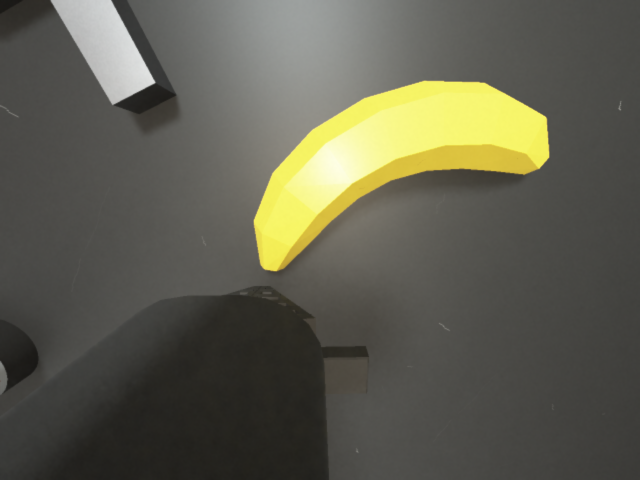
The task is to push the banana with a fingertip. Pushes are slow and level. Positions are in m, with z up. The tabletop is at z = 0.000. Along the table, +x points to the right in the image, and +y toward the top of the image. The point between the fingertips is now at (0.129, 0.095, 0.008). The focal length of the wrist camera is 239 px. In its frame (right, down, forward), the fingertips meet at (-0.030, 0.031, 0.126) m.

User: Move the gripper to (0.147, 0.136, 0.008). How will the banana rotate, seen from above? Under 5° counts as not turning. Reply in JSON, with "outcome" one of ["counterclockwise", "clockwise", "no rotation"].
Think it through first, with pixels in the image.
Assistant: The push goes from (262, 297) to (293, 220).
In the image, it goes mostly up.
The center of mass is at (383, 161).
The push's line passes left of the center of mass.
Pushing up, left of the center of mass, turns it clockwise.
Answer: {"outcome": "clockwise"}

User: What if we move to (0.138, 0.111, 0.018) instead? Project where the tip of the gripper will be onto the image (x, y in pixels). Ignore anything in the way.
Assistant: (273, 277)
